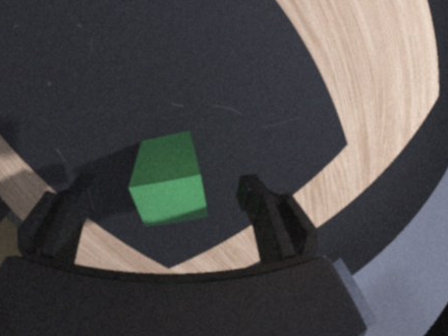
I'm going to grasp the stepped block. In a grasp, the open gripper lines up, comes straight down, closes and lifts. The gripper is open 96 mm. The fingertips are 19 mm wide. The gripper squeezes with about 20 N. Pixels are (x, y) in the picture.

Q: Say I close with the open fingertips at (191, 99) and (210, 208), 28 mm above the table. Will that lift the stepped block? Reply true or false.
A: true
